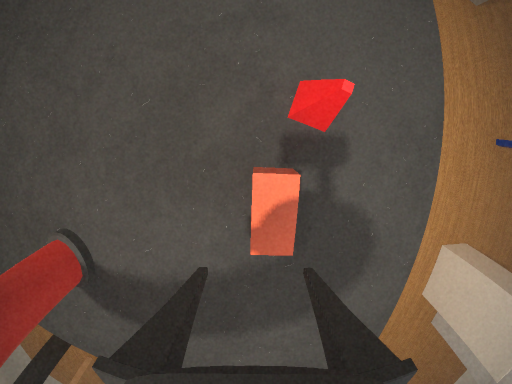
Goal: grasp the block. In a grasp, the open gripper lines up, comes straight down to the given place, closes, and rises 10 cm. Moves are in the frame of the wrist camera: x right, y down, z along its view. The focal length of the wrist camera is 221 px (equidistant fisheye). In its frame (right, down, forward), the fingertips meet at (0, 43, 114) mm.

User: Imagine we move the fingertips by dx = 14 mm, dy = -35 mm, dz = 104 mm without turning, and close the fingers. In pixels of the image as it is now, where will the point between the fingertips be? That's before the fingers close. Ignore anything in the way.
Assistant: (270, 200)

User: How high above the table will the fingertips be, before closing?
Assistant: 2 mm

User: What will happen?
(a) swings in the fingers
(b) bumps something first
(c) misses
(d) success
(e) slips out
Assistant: d
